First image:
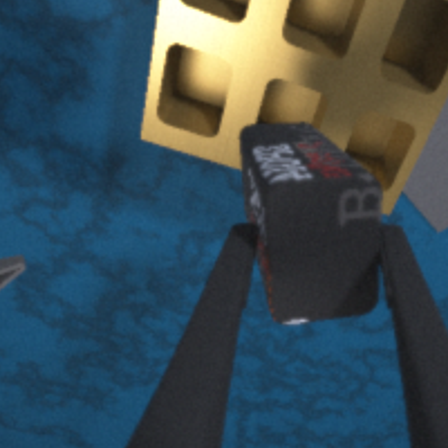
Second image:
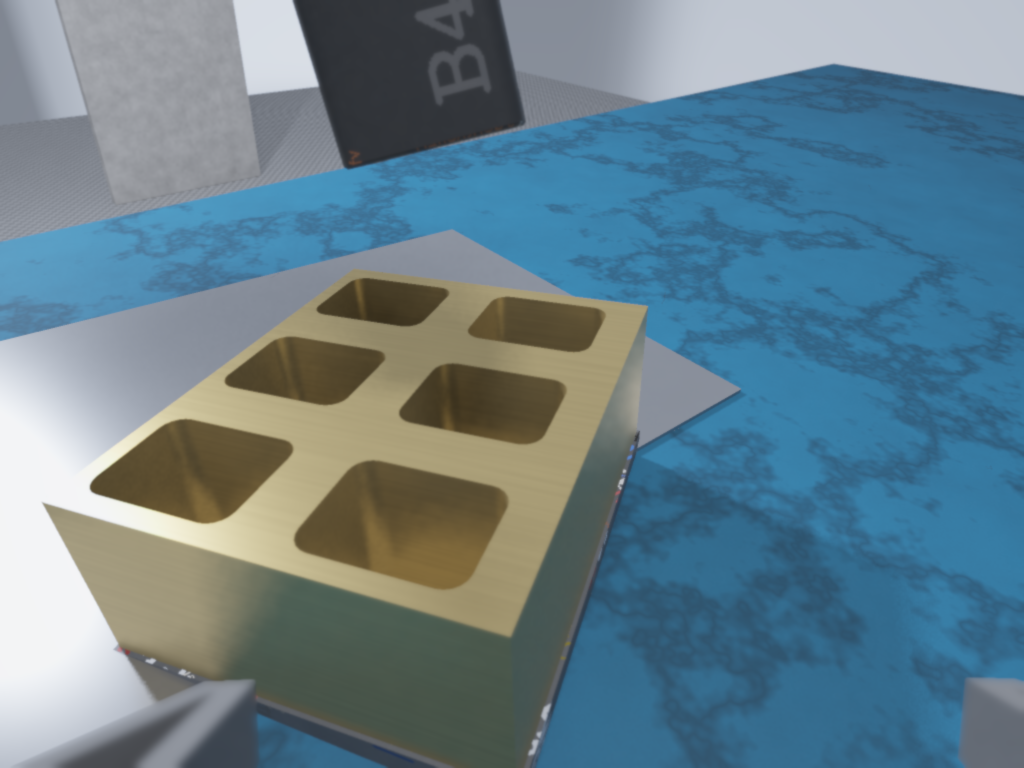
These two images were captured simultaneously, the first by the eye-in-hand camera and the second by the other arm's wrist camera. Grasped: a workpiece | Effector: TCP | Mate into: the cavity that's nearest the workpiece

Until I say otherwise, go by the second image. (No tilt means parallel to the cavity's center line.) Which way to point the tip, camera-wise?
Away from the camera.
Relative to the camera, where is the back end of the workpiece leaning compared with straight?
Away from the camera
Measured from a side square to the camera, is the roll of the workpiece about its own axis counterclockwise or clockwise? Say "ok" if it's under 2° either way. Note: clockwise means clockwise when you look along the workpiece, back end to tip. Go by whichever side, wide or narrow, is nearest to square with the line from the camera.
clockwise
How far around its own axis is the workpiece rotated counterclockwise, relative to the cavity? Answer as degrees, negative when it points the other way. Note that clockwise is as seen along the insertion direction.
19
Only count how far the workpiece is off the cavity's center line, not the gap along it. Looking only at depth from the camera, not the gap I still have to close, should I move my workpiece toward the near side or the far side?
Toward the near side.
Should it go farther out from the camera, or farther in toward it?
Farther in toward the camera, 0.8 mm.
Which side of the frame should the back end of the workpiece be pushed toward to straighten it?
Right
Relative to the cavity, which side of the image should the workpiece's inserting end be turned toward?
Left
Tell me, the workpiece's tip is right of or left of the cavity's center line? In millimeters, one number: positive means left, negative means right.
7.0
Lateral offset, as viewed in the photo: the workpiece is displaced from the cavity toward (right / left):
Left
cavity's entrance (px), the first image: (288, 124)
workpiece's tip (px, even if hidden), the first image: (279, 173)
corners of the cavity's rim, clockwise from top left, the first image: (269, 74), (331, 96), (305, 168), (247, 150)
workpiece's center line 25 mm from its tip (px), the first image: (288, 189)
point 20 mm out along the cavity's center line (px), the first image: (286, 139)
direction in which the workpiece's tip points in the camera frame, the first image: [-0.22, -0.40, 0.89]
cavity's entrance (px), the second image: (484, 400)
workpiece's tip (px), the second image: (440, 146)
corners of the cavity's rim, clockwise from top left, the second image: (440, 360), (572, 382), (538, 448), (391, 419)
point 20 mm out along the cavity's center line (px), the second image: (481, 340)
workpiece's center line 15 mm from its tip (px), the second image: (422, 78)
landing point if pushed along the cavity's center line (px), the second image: (460, 400)
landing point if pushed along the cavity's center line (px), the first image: (288, 111)
